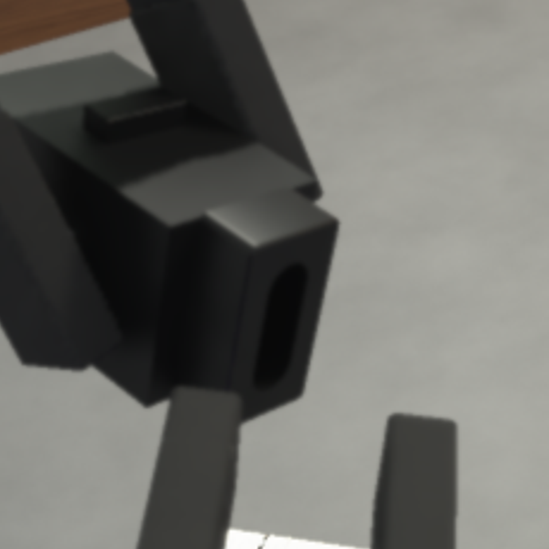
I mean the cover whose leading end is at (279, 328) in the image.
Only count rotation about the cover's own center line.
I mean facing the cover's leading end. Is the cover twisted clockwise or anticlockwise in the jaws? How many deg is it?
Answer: Clockwise, 15.7°
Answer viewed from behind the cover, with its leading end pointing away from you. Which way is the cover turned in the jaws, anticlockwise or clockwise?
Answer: Anticlockwise
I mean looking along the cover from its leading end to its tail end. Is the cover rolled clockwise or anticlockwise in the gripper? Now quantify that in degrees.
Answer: Clockwise, 15.7°
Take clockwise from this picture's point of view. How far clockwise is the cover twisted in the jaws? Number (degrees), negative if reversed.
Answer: 15.7
